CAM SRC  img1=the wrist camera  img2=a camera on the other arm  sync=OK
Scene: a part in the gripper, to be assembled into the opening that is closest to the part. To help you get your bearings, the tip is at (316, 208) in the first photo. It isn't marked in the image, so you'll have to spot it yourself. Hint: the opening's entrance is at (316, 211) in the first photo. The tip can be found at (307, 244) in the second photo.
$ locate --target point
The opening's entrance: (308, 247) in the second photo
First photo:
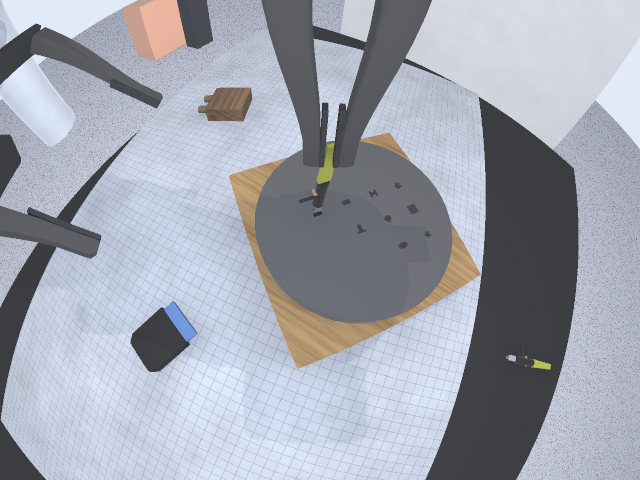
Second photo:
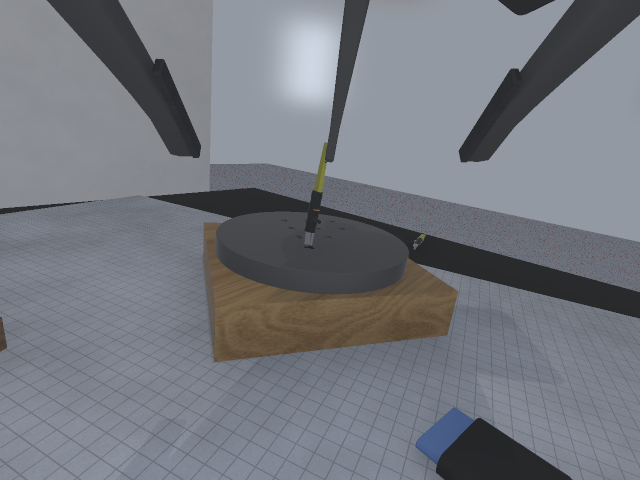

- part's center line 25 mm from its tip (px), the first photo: (321, 189)
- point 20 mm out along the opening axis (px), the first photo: (319, 194)
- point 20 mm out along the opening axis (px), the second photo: (311, 217)
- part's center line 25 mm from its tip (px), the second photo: (314, 206)
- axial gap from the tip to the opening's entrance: 2 mm
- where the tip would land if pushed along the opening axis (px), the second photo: (306, 247)
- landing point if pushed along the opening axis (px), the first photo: (316, 210)
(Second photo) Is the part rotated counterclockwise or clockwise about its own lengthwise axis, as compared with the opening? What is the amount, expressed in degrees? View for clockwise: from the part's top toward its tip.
Unclear from this view: probably between 12° clockwise and 20° counterclockwise. I'd look again from closer, or from another side.
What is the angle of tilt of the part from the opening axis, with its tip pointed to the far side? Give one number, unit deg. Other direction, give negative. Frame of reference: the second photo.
-3
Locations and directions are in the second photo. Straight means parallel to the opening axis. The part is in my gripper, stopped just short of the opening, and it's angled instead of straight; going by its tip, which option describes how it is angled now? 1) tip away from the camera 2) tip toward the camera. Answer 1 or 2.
2
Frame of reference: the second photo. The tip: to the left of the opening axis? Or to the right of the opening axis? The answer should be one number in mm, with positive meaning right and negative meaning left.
-1
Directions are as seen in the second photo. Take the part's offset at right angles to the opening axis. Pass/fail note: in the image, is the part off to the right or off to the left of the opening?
Off to the left
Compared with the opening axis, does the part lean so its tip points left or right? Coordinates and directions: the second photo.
left
